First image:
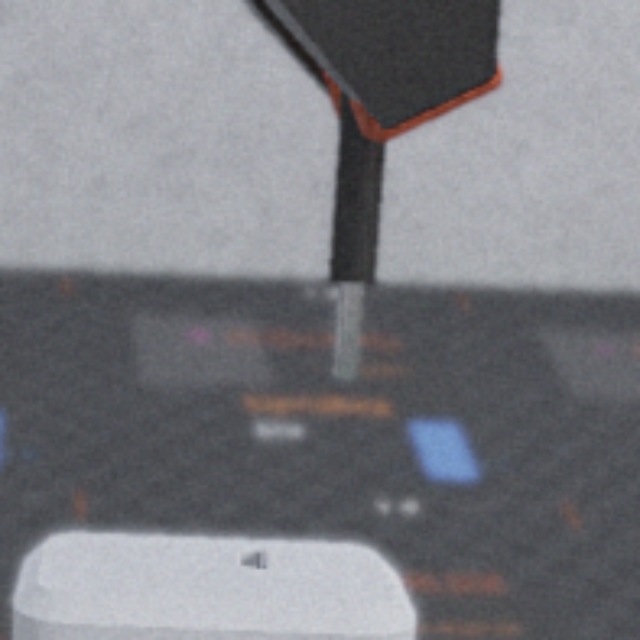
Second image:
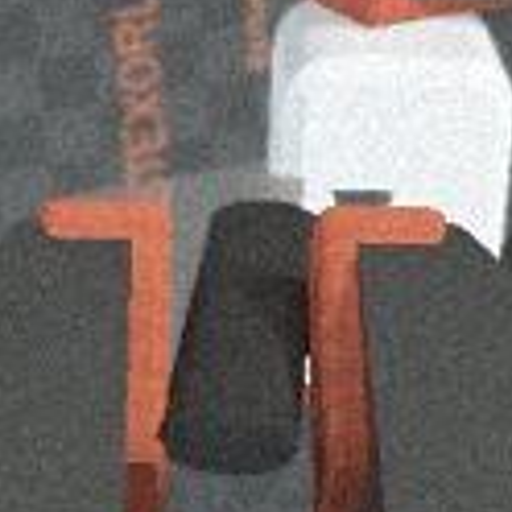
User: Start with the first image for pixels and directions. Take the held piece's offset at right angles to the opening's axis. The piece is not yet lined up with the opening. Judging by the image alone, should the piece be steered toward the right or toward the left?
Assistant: Toward the left
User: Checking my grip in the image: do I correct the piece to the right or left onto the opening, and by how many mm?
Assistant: Left, 5.7 mm
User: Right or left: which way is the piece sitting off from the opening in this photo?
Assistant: right
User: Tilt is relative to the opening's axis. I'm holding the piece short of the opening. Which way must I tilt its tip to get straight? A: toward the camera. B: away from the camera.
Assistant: B
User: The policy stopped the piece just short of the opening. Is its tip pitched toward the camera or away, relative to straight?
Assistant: Its tip is pitched toward the camera.
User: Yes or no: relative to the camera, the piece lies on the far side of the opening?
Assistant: Yes
